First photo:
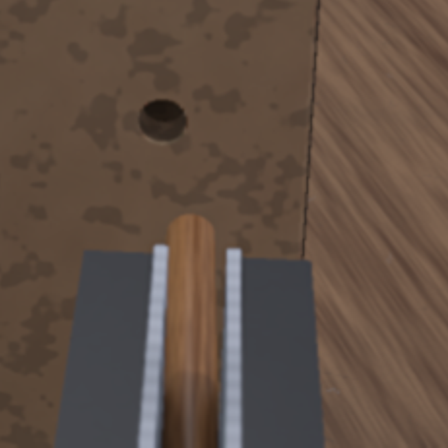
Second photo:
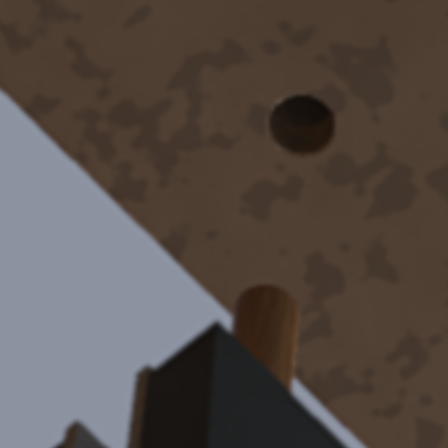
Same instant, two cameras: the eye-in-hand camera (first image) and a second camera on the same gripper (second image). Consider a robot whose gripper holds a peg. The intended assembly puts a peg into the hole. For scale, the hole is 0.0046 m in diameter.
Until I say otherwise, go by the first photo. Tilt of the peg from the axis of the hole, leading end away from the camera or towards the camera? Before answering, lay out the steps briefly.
Leading end at x=190, y=235
20 mm back along its center line: x=190, y=383
If it were straight, that would be at x=183, y=376
The difference has a component of 6.9 px away from the camera
At about 11.37 px/mm, that's 6.9 / 11.37 = 0.6 mm
Its tail end leans asin(0.6 / 20) = 2° that way, so its leading end points towards the camera
=> Towards
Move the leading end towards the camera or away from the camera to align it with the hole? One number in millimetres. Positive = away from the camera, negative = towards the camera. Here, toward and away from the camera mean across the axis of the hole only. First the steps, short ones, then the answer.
The first photo: leading end at x=190, y=235, hole at x=162, y=121
The second photo: leading end at x=266, y=313, hole at x=301, y=125
Let g be the gap along the axis, d the offset away from the first photo's camera, and s the offset to the right in the first photo
s ≈ 3.2 mm
In the first photo it looks 9.3 mm out along the axis: 0.46 g + 0.89 d - 0.02 s = 9.3
In the second photo it looks 11.7 mm out along the axis: 0.44 g - 0.68 d + 0.59 s = 11.7
Solving: g = 21.4 mm, d = -0.6 mm
=> 0.6
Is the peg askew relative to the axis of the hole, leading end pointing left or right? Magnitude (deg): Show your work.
Leading end at x=190, y=235
20 mm back along its center line: x=190, y=383
If it were straight, that would be at x=183, y=376
The difference has a component of 6.8 px right
At about 13.48 px/mm, that's 6.8 / 13.48 = 0.5 mm
Its tail end leans asin(0.5 / 20) = 1° that way, so its leading end points left
=> 1 deg left
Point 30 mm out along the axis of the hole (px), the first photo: x=147, y=295
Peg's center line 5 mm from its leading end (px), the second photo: x=261, y=355
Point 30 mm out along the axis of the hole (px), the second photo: x=297, y=352
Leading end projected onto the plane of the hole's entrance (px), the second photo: x=272, y=157
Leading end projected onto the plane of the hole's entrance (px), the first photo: x=195, y=118
